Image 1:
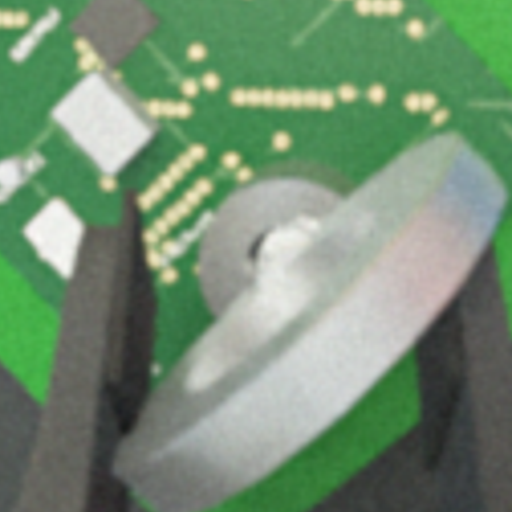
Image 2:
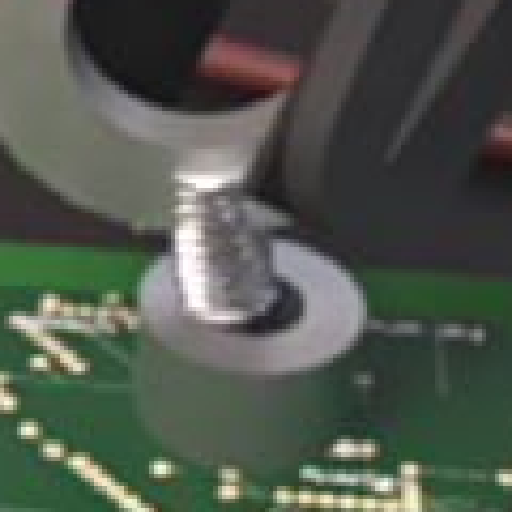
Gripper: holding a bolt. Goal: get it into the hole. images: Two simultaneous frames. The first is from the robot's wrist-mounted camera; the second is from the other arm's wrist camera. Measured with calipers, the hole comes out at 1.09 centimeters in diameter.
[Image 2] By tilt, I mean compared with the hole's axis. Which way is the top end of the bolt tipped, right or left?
It's tipped left.

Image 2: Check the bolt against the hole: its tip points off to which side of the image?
Right

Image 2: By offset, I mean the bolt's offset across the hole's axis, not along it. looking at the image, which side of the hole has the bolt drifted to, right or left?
left

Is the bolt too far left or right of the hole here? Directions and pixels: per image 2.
left

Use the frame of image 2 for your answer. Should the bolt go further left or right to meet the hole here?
right
